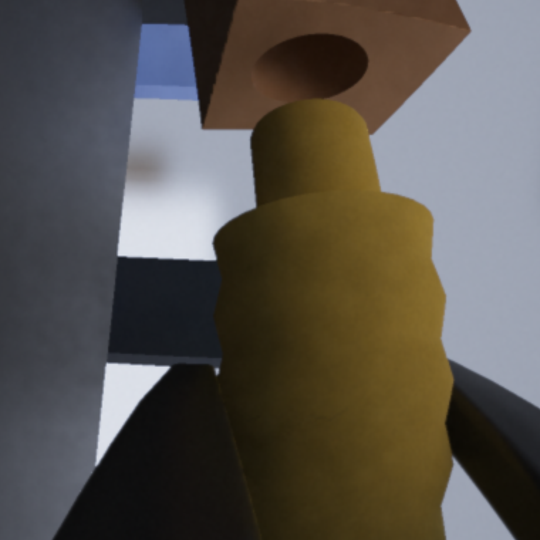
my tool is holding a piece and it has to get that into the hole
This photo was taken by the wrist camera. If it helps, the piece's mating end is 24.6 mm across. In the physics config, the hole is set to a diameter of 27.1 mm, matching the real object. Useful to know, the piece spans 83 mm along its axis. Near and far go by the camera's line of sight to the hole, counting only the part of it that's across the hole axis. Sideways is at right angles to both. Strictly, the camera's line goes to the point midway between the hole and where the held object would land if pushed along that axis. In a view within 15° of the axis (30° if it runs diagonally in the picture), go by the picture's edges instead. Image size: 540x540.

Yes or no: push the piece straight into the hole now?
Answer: No. Tilt the piece's back end 7° farther from the camera, pivoting on its tip. Move the piece 3.6 mm right and 2.1 mm farther from the camera. Then guide it straight in.
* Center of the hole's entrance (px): [310, 71]
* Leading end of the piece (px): [308, 134]
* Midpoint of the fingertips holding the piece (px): [320, 386]
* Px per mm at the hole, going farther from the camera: 2.5
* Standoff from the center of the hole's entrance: 16.1 mm
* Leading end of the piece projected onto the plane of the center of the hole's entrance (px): [293, 69]
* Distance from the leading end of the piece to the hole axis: 4.2 mm
